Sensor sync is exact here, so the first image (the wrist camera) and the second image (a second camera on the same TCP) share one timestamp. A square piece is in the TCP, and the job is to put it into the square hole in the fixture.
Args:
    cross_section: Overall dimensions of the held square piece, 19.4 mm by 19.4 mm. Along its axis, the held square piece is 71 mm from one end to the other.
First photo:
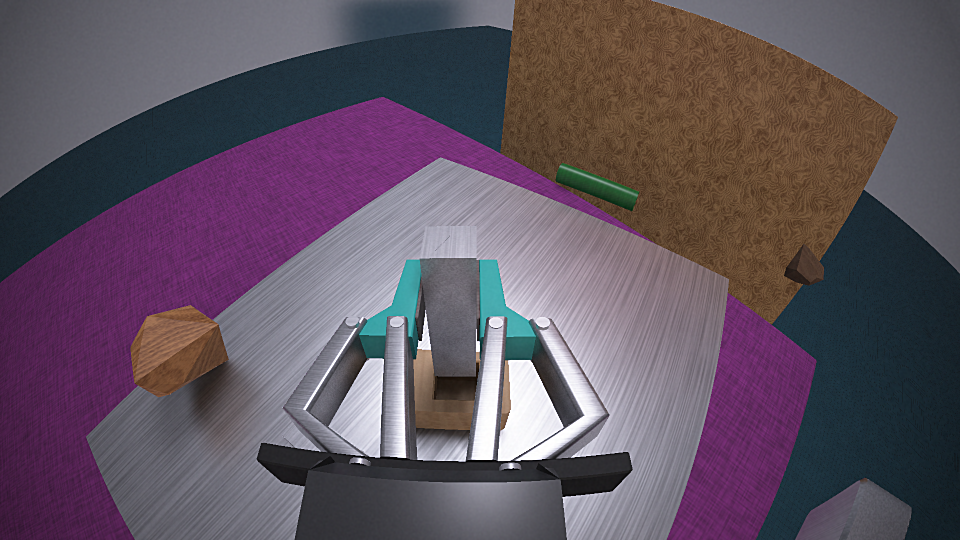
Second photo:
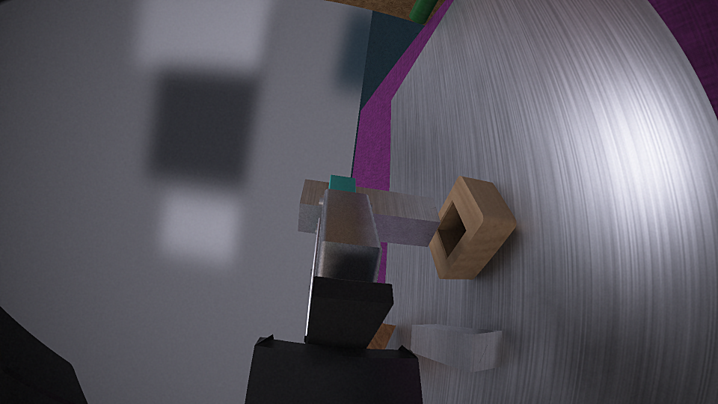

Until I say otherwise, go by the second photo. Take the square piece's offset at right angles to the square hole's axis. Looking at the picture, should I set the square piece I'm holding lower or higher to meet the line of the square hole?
lower

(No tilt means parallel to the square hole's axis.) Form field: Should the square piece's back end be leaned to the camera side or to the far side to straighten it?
The back end should be leaned 5.1° to the camera side.

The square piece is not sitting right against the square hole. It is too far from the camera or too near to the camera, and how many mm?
Too far from the camera, by 4 mm.
